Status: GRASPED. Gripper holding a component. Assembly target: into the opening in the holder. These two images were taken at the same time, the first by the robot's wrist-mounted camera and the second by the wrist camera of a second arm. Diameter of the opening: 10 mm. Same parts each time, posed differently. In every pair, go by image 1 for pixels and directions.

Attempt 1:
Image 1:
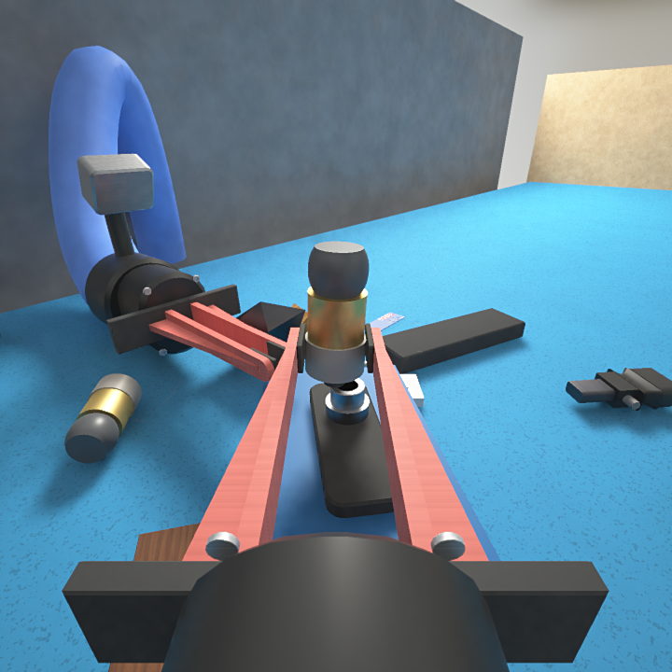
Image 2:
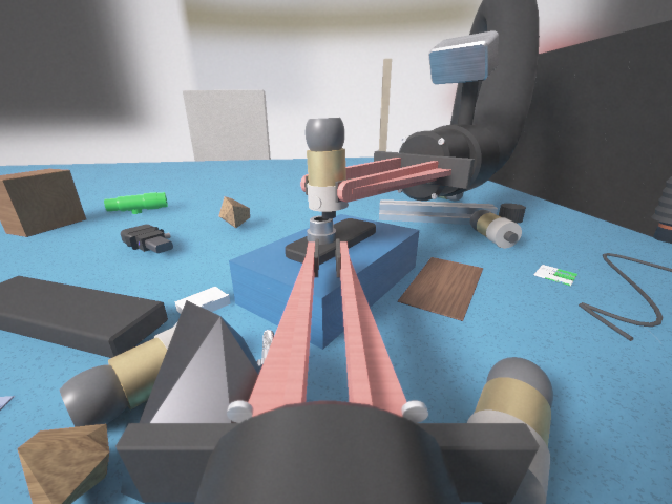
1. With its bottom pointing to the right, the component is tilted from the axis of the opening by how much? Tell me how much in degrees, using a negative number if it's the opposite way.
-1.9

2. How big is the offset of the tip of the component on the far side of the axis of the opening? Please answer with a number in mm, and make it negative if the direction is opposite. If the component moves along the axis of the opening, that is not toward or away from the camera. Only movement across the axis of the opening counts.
-1.4

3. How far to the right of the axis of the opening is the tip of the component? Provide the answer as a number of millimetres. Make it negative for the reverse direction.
-6.0

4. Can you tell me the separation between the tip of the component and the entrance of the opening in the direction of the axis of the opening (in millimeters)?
2.3 mm

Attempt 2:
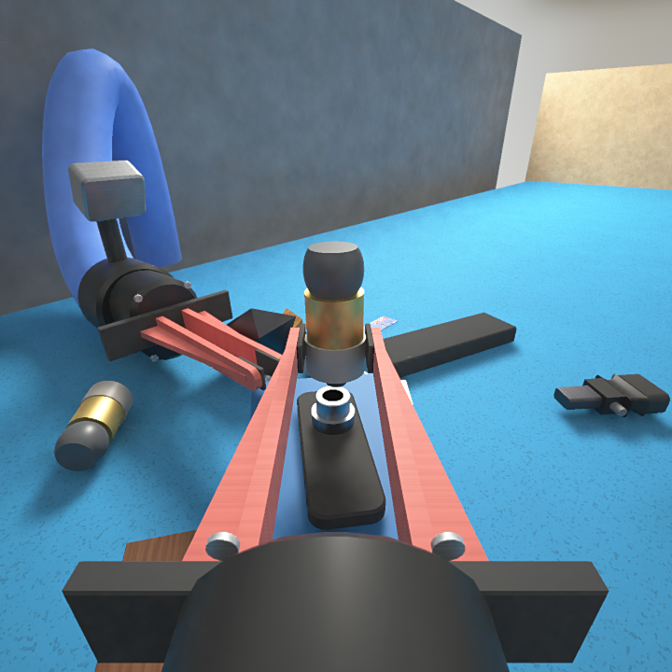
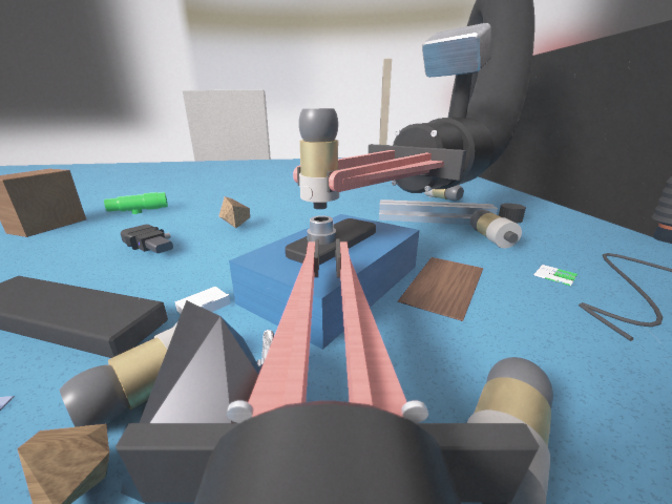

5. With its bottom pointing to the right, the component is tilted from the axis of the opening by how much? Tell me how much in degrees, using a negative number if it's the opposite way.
1.2

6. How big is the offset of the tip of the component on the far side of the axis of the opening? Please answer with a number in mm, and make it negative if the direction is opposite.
-0.7

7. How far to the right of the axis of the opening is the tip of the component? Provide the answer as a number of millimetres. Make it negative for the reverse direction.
1.5

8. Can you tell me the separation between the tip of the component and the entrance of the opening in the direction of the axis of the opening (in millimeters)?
7.4 mm

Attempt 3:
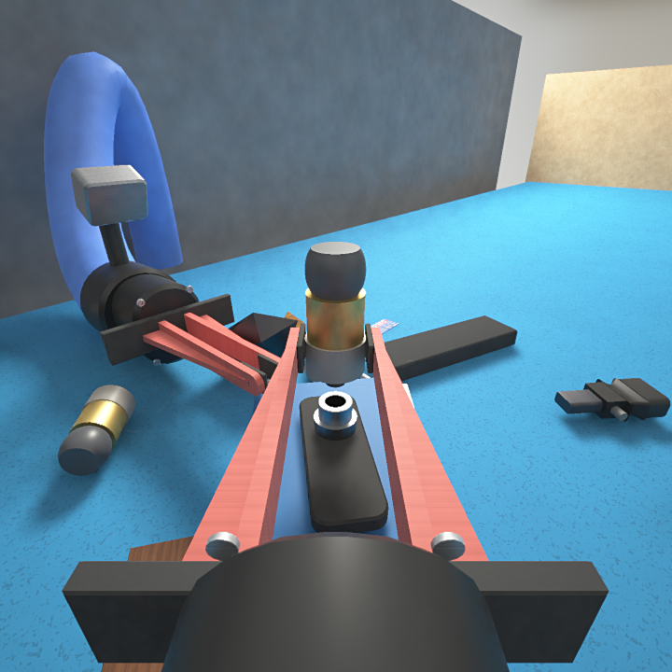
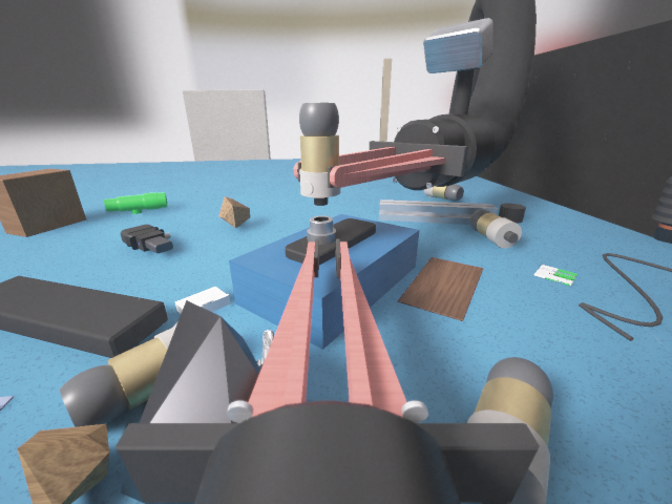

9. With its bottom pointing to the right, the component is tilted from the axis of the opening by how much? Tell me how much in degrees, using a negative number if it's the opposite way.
0.0

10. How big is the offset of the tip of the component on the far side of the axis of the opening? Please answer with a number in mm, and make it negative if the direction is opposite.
0.0

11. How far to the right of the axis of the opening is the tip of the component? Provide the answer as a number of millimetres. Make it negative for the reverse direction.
0.0

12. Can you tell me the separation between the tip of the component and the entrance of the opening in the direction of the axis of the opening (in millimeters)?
10.1 mm

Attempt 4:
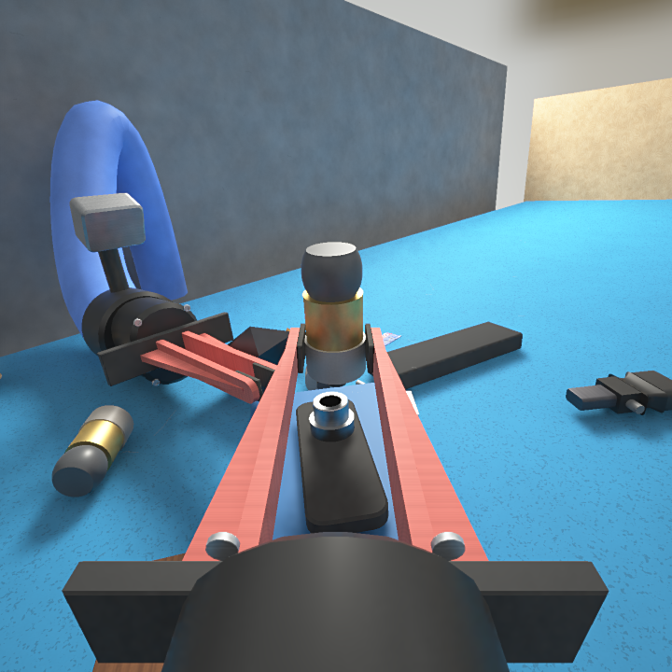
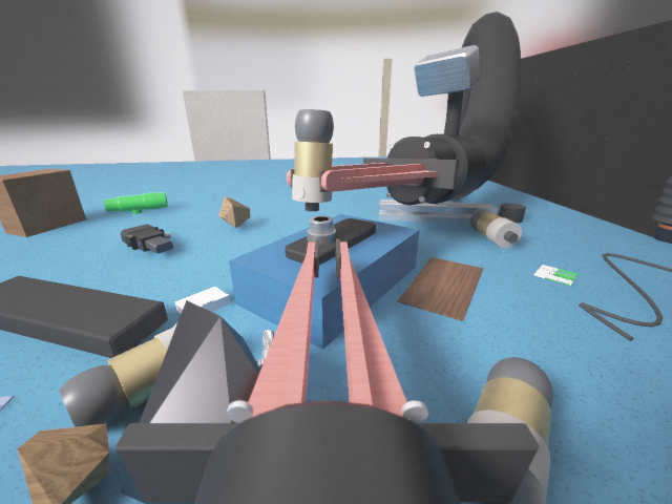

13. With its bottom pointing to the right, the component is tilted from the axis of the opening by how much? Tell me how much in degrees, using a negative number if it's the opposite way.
-1.1

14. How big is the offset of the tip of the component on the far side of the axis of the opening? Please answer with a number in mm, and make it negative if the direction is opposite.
4.9

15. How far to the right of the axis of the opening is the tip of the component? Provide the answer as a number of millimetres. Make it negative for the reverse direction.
3.5

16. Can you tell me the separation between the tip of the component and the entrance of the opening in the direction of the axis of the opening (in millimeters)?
6.4 mm

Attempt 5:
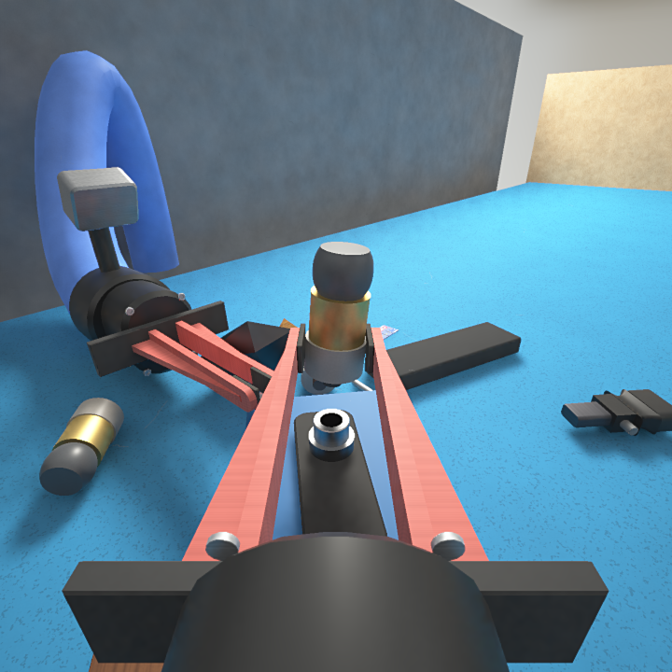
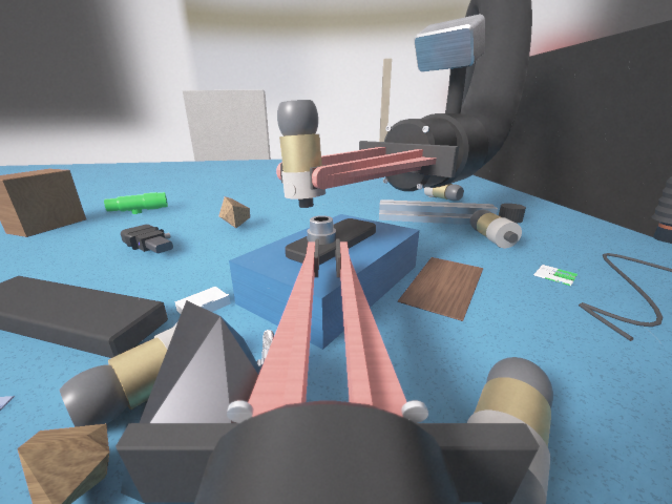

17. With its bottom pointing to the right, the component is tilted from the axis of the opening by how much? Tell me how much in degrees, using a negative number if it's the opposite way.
-4.9

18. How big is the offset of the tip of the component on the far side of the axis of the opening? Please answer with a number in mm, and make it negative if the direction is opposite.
12.2

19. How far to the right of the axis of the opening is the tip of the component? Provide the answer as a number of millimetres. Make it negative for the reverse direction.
0.4

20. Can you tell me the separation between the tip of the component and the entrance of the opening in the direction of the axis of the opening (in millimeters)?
11.0 mm

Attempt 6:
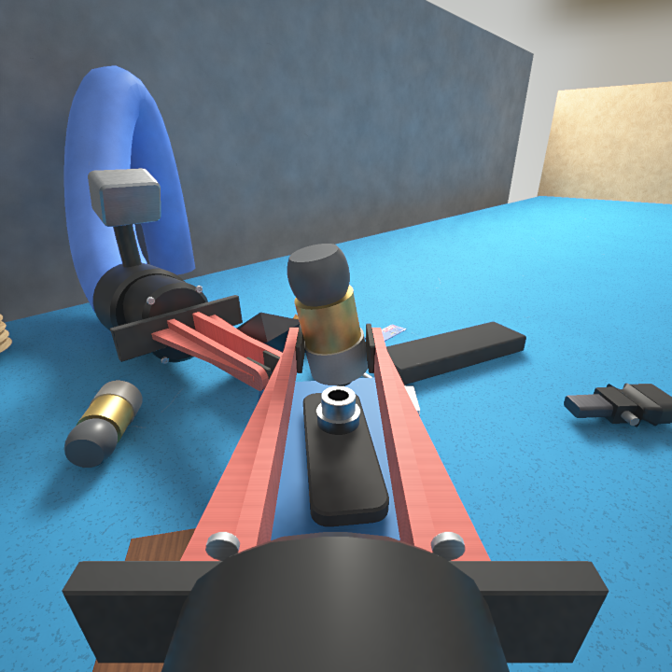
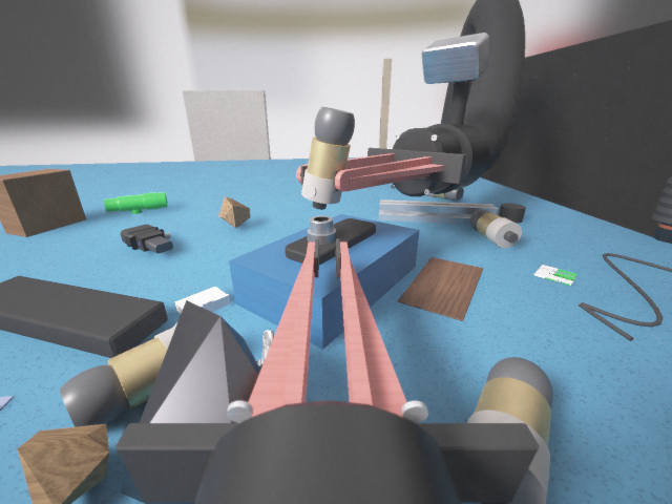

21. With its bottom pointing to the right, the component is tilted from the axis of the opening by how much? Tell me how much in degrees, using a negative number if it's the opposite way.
11.0

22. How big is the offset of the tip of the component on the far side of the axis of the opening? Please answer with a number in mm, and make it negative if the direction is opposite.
0.0

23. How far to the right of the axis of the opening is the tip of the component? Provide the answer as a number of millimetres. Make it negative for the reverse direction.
2.0

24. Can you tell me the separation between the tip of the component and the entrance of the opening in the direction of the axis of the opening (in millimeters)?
7.7 mm
